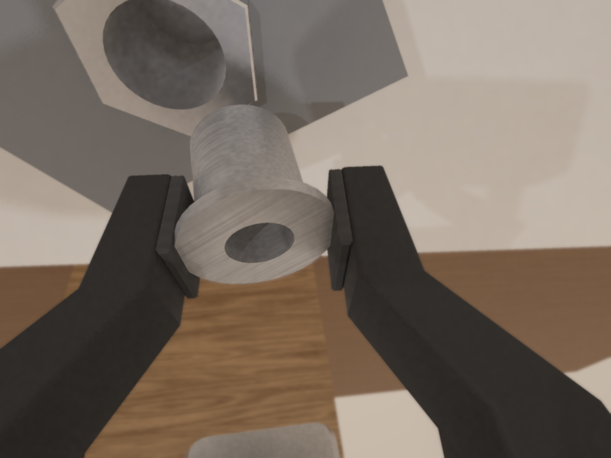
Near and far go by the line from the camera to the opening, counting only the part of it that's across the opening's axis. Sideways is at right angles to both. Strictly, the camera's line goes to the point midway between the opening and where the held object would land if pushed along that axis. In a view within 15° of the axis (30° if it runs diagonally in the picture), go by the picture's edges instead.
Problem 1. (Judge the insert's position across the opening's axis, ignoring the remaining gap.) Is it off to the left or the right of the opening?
right
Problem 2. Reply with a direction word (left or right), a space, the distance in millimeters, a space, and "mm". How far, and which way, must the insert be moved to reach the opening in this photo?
left 14 mm
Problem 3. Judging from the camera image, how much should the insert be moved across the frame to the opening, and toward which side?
14 mm toward the left
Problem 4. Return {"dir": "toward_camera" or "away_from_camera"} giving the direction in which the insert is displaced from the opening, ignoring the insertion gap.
{"dir": "away_from_camera"}
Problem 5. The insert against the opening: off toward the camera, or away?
away
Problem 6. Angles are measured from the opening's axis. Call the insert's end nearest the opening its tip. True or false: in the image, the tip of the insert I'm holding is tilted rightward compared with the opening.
False
